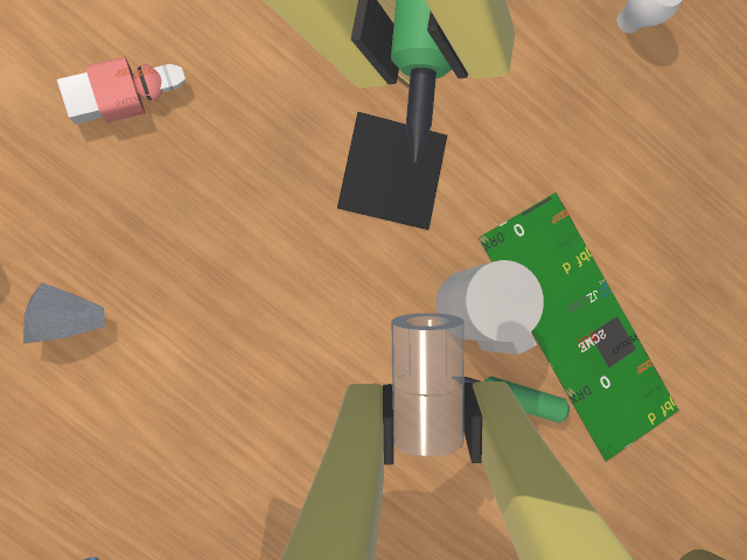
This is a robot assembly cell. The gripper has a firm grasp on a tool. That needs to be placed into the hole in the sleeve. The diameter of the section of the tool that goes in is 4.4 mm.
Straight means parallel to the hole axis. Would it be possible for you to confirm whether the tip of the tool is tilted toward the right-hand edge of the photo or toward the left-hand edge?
It is tilted toward the left-hand edge.
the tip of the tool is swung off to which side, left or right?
left
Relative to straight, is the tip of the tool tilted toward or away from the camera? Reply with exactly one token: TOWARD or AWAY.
TOWARD
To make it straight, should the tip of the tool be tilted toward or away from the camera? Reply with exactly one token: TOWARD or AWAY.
AWAY
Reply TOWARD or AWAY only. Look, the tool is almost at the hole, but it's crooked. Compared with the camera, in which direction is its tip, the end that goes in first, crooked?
TOWARD
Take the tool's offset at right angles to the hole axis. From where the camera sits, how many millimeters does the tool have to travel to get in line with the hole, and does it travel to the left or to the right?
2 mm, to the right
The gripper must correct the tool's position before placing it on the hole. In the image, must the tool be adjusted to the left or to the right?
To the right
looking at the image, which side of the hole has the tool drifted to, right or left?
left
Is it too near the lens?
Yes
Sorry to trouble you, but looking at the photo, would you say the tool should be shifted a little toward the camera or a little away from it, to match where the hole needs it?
away
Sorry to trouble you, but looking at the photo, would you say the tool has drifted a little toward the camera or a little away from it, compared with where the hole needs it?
toward
